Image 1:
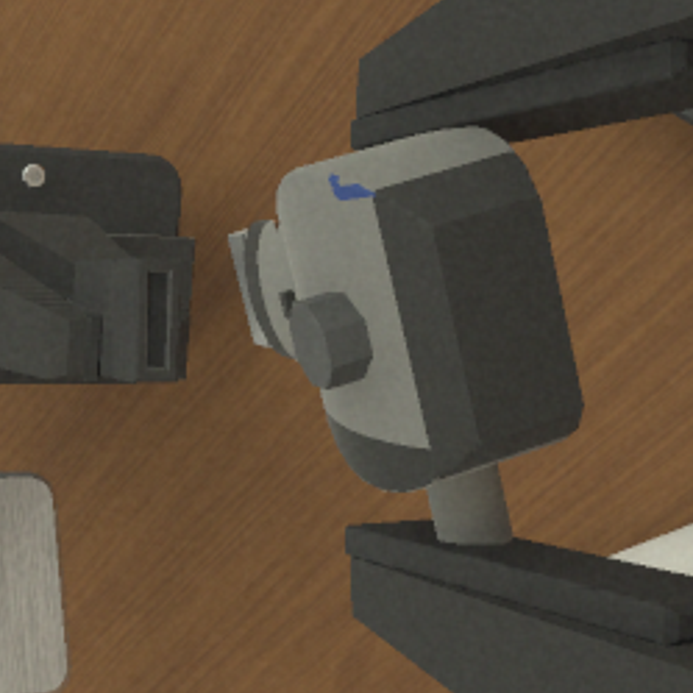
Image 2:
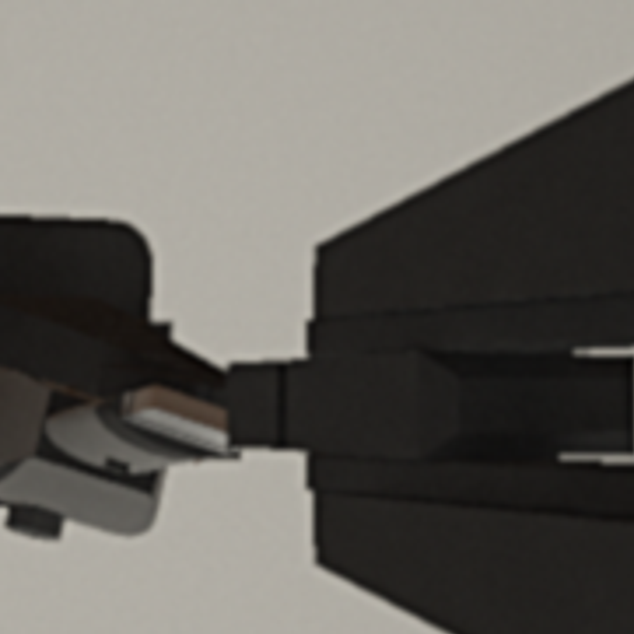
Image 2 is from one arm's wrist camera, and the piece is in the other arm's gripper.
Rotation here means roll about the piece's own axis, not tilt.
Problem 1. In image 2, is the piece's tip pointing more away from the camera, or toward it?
Toward
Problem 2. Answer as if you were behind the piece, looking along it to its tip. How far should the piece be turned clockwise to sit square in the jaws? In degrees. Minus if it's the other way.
17
